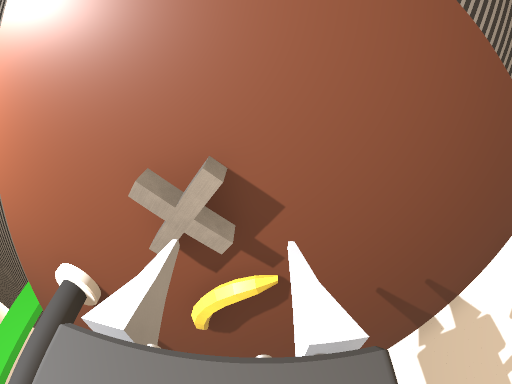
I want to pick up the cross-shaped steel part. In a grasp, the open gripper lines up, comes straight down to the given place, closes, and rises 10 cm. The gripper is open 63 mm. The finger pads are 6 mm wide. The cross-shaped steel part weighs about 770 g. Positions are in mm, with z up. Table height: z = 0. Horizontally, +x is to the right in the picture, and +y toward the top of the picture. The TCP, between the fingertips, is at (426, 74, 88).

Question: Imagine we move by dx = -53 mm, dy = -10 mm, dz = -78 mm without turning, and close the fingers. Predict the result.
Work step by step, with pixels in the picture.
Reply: Open fingertips: (151, 191) and (216, 191)
Their height above the table: 10 mm
Way in: a finger hits the cross-shaped steel part at (145, 202).
Answer: A finger hits the cross-shaped steel part on the way in.
